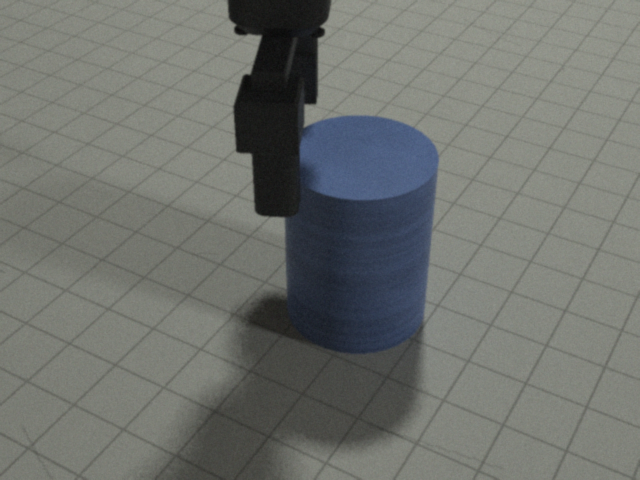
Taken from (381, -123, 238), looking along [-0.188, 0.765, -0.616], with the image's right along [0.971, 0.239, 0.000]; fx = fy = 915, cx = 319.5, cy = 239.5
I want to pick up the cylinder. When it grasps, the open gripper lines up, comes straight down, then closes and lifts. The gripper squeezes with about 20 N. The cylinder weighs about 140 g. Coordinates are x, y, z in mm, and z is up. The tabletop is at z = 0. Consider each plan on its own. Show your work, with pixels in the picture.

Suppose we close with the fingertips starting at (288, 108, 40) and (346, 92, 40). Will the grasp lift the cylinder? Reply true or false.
Open fingertips: (217, 252) and (373, 309)
Their height above the table: 40 mm
Way in: clear.
Between the pads: nothing. They close 5 mm to the side of it.
Answer: false

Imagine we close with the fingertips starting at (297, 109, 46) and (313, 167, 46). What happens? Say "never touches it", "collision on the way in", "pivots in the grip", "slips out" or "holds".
Open fingertips: (241, 238) and (327, 154)
Their height above the table: 46 mm
Way in: clear.
The fingers overlap it by 22 mm from their tips.
They meet a corner or a slope.
That's too steep for friction to hold.
Answer: slips out
